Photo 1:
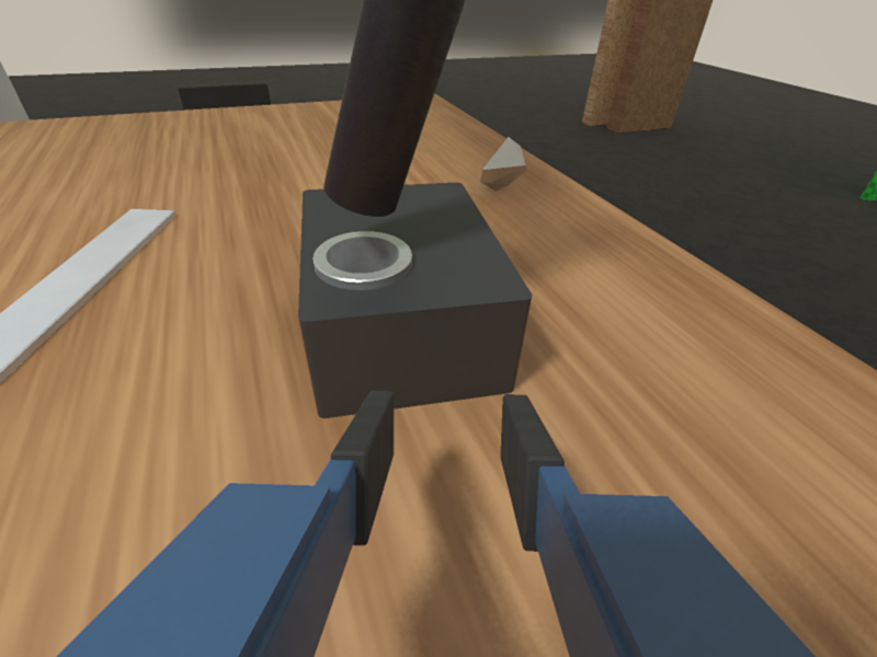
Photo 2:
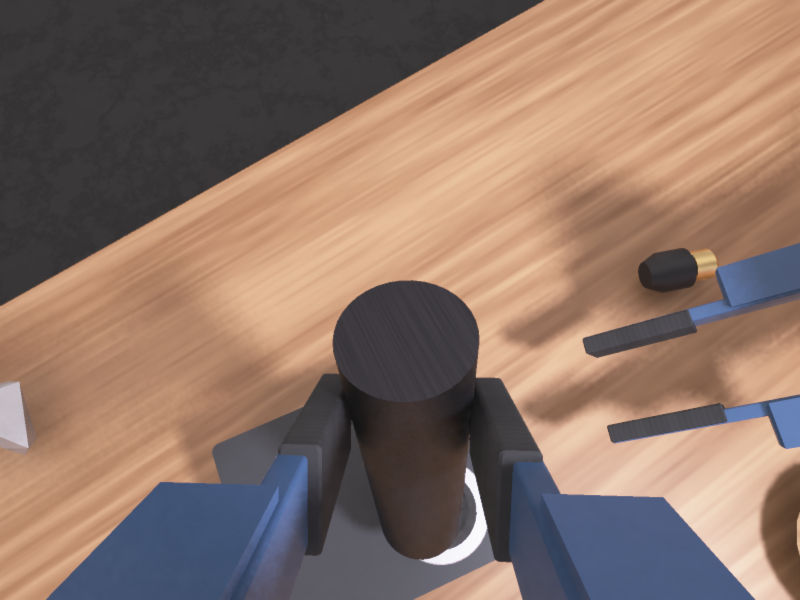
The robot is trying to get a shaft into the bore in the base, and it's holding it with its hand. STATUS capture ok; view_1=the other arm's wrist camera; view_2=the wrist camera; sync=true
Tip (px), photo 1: (360, 195)
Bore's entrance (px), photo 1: (363, 253)
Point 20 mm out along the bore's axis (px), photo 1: (358, 202)
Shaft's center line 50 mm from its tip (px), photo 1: (402, 43)
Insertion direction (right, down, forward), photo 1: [-0.03, 0.78, 0.63]
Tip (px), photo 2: (420, 516)
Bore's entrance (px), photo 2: (439, 509)
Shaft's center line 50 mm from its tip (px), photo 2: (415, 455)
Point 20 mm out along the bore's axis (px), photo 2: (441, 511)
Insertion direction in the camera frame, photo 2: [0.03, 0.34, 0.94]
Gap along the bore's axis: 20 mm
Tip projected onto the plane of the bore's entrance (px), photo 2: (420, 514)
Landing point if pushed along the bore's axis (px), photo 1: (364, 244)
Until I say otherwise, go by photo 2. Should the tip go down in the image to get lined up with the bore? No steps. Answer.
No
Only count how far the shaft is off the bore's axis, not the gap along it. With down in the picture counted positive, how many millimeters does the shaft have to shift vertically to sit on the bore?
-2 mm
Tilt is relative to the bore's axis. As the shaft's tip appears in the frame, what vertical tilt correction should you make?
Tip tilted up
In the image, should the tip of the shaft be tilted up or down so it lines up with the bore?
up
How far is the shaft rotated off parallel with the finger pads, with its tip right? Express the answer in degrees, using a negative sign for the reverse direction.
3
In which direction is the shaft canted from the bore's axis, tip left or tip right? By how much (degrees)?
Right, 1°
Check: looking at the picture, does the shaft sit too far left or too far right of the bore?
Too far left
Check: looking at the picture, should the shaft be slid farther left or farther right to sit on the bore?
Farther right
